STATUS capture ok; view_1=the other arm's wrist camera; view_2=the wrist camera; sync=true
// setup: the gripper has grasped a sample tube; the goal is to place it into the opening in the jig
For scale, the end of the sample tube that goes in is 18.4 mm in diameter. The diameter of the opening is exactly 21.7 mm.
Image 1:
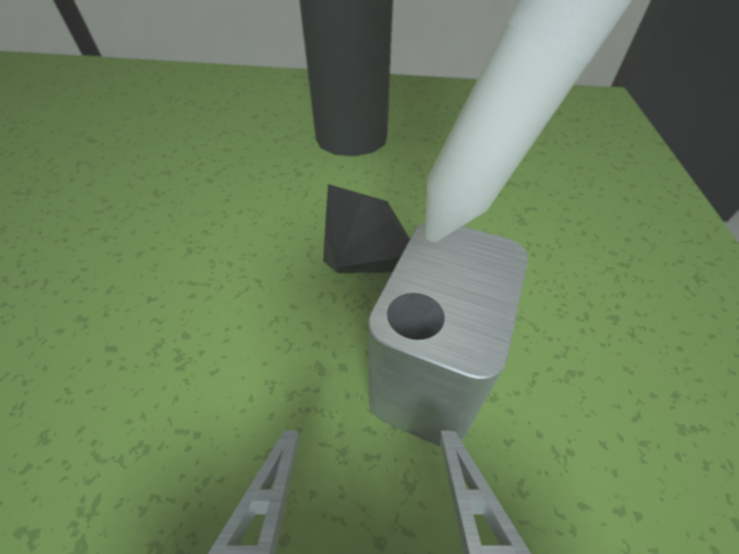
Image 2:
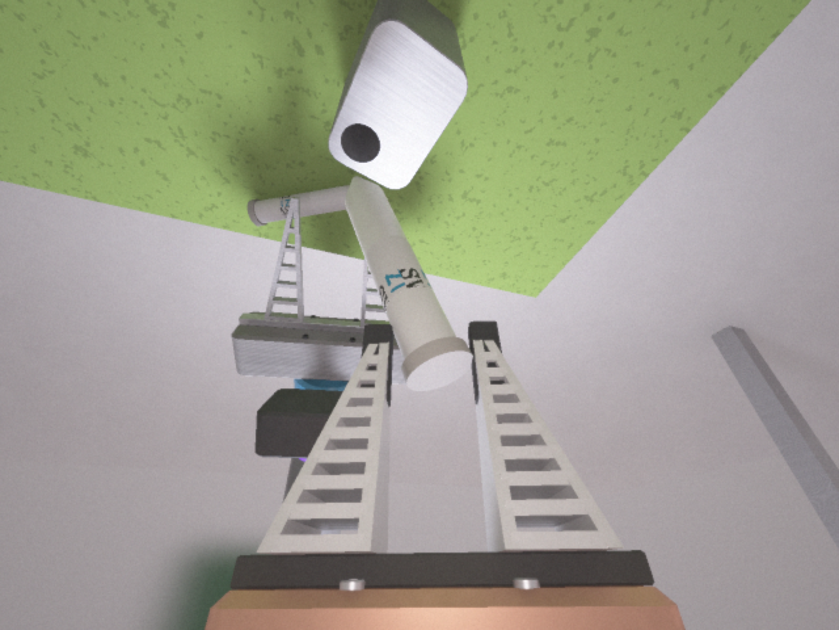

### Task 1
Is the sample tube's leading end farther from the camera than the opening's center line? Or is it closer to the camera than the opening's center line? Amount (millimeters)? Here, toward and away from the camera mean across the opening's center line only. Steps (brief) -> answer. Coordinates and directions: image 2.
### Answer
Image 2: leading end at (356, 181), opening at (360, 144)
Image 1: leading end at (431, 236), opening at (415, 315)
Let g be the gap along the axis, d the offset away from image 2's camera, and s the offset to the right in image 2
s ≈ 1.1 mm
In image 2 it looks 16.1 mm out along the axis: 0.47 g + 0.88 d = 16.1
In image 1 it looks 24.0 mm out along the axis: 0.59 g - 0.8 d + 0.04 s = 24.0
Solving: g = 37.9 mm, d = -2.0 mm
So: 2.0 mm closer

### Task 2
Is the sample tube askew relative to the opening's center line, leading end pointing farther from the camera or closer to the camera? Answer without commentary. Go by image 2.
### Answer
Farther

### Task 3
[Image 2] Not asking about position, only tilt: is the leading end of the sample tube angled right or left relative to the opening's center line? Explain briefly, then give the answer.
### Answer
Leading end at (356, 181)
50 mm back along its center line: (386, 248)
If it were straight, that would be at (343, 253)
The difference has a component of 40.7 px right
At about 2.57 px/mm, that's 40.7 / 2.57 = 15.8 mm
Its rear end leans asin(15.8 / 50) = 18° that way, so its leading end points left
So: Left

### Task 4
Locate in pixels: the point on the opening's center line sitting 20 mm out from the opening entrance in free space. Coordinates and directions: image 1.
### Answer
(421, 280)

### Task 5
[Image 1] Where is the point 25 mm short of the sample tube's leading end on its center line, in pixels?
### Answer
(474, 164)

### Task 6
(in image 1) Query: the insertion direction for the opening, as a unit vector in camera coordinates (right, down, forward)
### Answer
[0.00, 0.67, 0.75]

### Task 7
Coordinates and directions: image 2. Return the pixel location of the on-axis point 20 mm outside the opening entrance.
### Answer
(357, 164)

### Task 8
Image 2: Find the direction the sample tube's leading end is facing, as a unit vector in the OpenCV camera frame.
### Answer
[-0.34, -0.76, 0.56]

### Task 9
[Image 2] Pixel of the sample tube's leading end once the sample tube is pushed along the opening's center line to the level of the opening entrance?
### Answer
(363, 141)

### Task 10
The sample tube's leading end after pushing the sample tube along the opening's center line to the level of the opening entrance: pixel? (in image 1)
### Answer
(419, 311)
